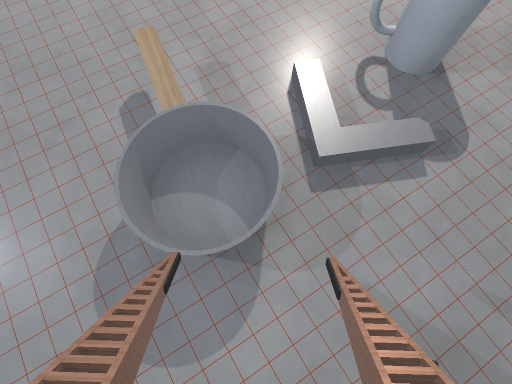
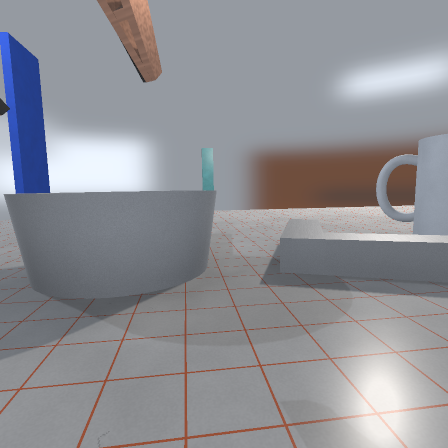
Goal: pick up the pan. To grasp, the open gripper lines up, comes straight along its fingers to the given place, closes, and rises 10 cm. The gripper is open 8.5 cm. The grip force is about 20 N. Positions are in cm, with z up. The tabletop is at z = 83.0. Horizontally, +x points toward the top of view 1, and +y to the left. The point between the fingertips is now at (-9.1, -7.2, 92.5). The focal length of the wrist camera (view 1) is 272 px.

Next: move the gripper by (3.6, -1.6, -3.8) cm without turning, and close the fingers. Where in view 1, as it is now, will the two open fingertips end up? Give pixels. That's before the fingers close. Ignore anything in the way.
(218, 213) and (329, 217)

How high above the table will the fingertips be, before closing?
5.7 cm

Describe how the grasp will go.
It slips out of the fingers as they lift.
